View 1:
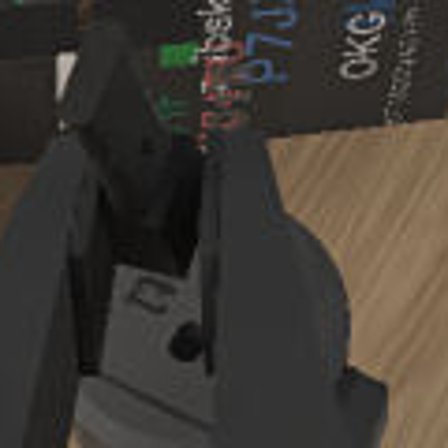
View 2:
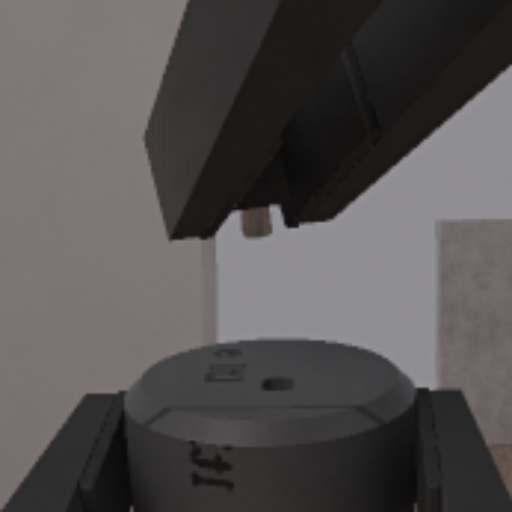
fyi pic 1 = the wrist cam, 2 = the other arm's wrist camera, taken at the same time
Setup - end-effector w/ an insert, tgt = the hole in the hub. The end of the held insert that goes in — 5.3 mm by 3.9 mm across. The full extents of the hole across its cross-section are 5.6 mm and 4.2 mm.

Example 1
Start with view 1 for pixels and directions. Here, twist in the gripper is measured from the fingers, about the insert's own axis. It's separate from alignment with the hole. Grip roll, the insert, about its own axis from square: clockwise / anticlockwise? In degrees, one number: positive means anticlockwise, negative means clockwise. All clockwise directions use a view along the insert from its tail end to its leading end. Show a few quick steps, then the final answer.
Across its leading end, its midline runs from (161, 235) to (192, 242)
Square in the fingers, that would run from (160, 240) to (193, 238)
So it's rolled about 18° clockwise
Answer: -18
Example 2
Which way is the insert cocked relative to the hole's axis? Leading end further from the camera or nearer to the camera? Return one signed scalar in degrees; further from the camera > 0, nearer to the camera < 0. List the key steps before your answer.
Leading end at (177, 239)
30 mm back along its center line: (117, 123)
If it were straight, that would be at (158, 96)
The difference has a component of 19.5 px nearer to the camera
At about 8.61 px/mm, that's 19.5 / 8.61 = 2.3 mm
Its tail end leans asin(2.3 / 30) = 4° that way, so its leading end points further from the camera
Answer: 4
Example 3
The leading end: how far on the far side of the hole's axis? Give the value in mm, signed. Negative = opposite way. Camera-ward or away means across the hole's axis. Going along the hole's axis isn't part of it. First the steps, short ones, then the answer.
View 1: leading end at (177, 239), hole at (189, 341)
View 2: leading end at (256, 231), hole at (278, 383)
Let g be the gap along the axis, d the offset away from view 1's camera, and s the offset to the right in view 1
s ≈ 0.2 mm
In view 1 it looks 11.9 mm out along the axis: 0.4 g + 0.91 d = 11.9
In view 2 it looks 20.0 mm out along the axis: 0.95 g + 0.27 d + 0.17 s = 20.0
Solving: g = 19.8 mm, d = 4.4 mm
Answer: 4.4
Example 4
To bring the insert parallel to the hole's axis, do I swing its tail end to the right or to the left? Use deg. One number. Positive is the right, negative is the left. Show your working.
Leading end at (177, 239)
30 mm back along its center line: (117, 123)
If it were straight, that would be at (158, 96)
The difference has a component of 43.6 px to the left
At about 10.3 px/mm, that's 43.6 / 10.3 = 4.2 mm
Its tail end leans asin(4.2 / 30) = 8° that way, so its leading end points to the right
Answer: 8
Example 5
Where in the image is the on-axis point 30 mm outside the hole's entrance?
(173, 230)
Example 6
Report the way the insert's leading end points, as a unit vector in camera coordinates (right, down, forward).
[0.16, 0.58, 0.80]
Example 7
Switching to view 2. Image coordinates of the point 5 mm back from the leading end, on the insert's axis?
(252, 195)
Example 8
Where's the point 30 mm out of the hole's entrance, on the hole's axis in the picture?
(270, 158)
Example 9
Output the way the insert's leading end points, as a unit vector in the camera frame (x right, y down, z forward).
[0.09, 0.95, 0.30]
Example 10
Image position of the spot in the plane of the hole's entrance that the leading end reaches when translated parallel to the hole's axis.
(262, 375)
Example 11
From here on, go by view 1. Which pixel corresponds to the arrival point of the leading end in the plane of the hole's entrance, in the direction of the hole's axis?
(186, 311)
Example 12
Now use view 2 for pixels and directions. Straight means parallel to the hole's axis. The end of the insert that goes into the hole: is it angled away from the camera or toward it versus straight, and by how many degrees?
Away from the camera, 8°
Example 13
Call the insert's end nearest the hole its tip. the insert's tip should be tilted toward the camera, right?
yes
